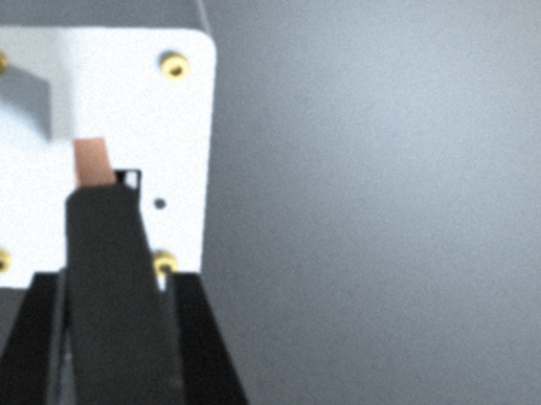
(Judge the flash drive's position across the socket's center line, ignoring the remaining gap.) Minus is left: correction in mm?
5 mm
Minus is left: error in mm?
-5 mm
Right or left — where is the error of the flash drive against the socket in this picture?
Left
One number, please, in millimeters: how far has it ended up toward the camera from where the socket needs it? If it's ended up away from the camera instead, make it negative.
+11 mm
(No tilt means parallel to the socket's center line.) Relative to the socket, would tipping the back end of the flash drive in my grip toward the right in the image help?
No
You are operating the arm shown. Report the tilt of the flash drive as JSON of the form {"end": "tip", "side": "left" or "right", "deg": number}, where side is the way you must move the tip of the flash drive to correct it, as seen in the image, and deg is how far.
{"end": "tip", "side": "right", "deg": 9}
